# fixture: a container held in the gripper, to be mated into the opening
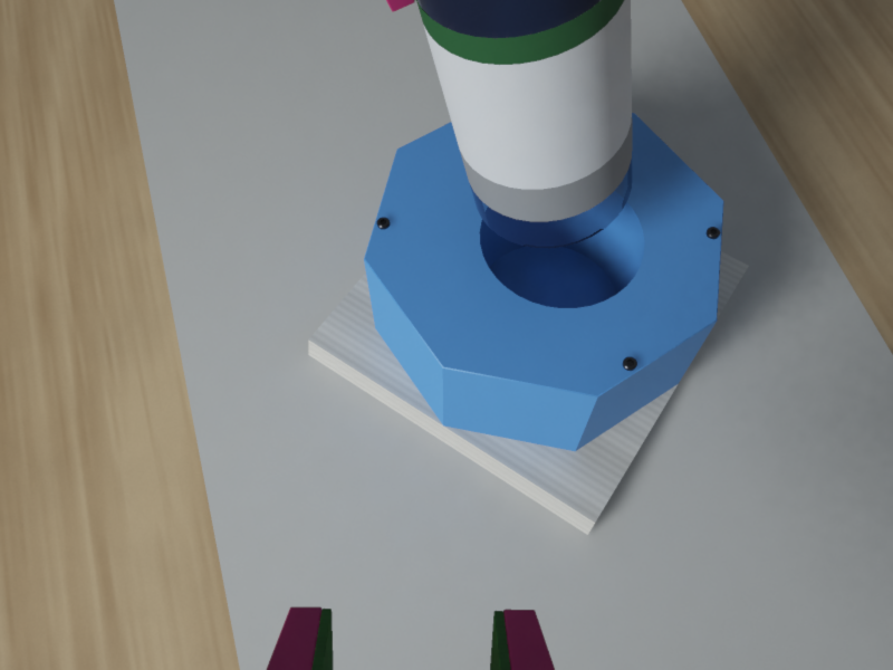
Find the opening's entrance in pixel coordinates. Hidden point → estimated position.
(561, 237)

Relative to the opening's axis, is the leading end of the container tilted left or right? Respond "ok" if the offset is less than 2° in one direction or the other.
Right

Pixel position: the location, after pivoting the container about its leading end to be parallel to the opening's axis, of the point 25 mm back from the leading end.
(561, 134)

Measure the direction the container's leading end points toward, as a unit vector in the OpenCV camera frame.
[0.21, 0.47, 0.86]

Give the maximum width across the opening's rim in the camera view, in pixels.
165

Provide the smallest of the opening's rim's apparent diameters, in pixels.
135

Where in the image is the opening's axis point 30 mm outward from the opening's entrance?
(573, 183)

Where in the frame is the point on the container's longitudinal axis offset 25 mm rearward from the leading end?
(544, 135)

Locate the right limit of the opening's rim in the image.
(643, 252)

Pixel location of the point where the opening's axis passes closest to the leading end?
(569, 199)

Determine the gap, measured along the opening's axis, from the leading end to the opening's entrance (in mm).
21.8

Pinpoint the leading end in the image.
(552, 185)

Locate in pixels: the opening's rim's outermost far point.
(574, 173)

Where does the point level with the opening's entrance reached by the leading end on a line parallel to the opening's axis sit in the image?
(545, 224)

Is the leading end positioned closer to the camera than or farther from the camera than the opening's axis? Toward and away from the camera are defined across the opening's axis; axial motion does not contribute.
Farther

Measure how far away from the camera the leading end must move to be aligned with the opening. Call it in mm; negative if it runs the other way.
-4.2

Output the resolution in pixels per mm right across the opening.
2.8
